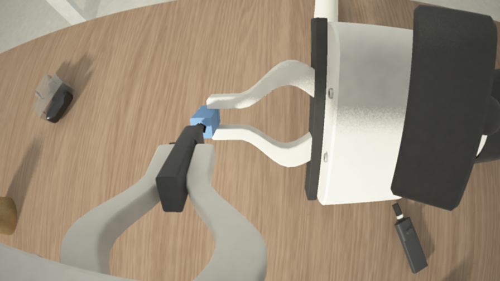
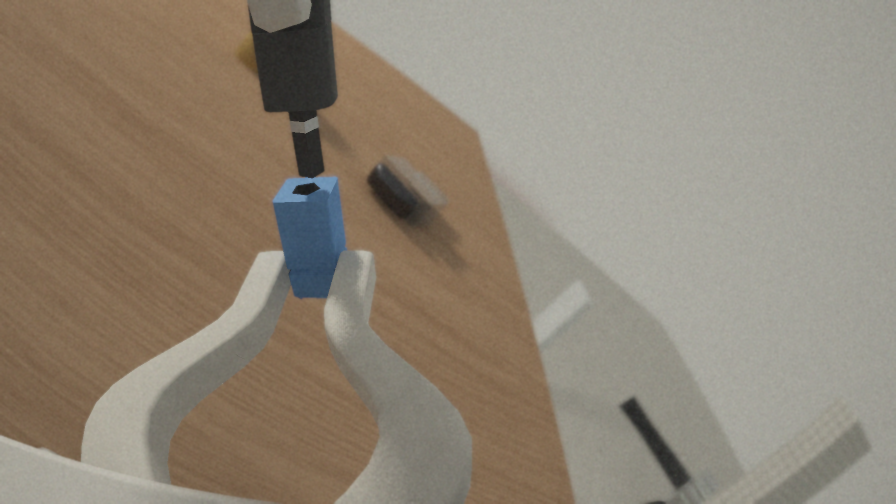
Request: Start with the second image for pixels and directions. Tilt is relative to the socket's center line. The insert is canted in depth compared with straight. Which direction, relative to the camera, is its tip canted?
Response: Away from the camera
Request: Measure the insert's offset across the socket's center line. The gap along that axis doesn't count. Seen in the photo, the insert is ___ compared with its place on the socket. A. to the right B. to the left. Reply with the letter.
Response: A
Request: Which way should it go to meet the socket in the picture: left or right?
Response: Left
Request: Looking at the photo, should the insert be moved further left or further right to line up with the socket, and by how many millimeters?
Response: Further left, 2 mm
